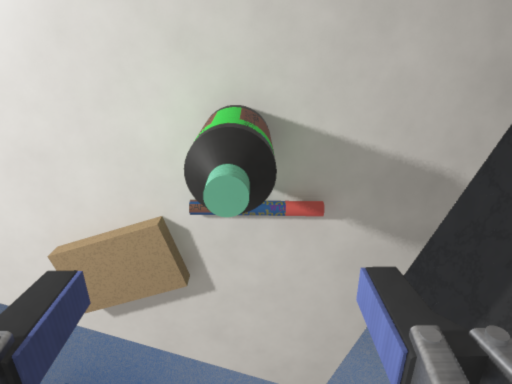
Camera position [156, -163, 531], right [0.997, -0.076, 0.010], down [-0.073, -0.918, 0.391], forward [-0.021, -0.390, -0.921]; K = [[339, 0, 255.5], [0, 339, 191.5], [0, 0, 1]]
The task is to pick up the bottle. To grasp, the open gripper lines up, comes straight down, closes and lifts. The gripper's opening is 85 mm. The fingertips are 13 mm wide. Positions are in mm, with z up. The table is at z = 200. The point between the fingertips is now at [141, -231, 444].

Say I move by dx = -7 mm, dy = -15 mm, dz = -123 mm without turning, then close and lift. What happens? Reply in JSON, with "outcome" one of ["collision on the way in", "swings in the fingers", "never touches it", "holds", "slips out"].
{"outcome": "holds"}

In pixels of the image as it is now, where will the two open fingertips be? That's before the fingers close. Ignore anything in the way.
[166, 185] and [294, 184]

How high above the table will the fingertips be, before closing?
121 mm
